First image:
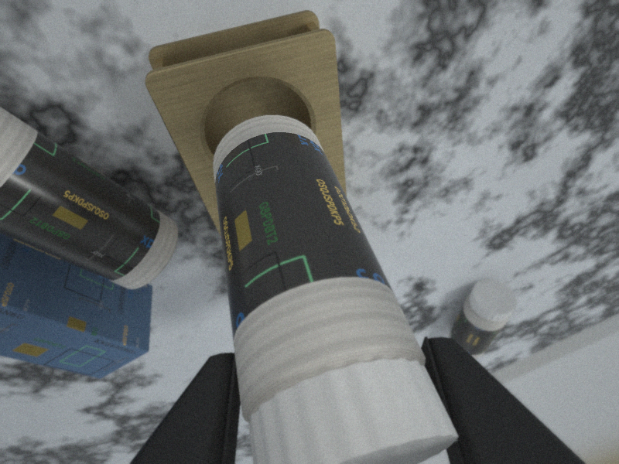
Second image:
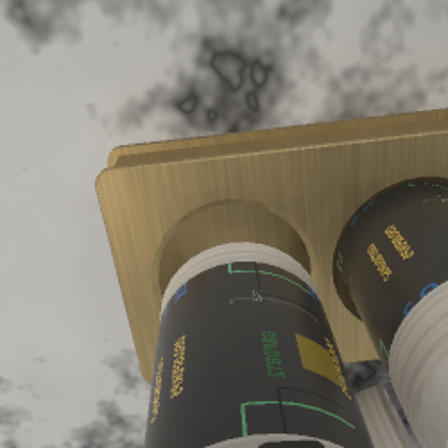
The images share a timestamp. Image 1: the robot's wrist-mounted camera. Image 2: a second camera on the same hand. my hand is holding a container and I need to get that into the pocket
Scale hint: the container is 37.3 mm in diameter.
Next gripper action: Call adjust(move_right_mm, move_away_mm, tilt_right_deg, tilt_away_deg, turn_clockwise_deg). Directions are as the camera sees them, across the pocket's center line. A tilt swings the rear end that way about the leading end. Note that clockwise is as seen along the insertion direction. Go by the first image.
adjust(0.0, -0.5, 0, 0, 0)
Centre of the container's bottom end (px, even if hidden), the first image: (268, 162)
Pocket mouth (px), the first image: (260, 134)
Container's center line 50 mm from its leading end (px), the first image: (302, 277)
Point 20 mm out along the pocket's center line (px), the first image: (269, 165)
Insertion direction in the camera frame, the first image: [-0.25, -0.71, 0.66]
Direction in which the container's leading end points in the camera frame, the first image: [-0.25, -0.71, 0.66]
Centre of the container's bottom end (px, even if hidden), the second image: (240, 313)
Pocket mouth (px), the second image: (235, 280)
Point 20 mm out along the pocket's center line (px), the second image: (239, 318)
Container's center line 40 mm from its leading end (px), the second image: (253, 422)
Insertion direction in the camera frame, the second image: [-0.07, -0.56, 0.83]
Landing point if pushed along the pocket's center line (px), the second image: (237, 280)
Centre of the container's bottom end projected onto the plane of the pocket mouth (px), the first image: (260, 135)
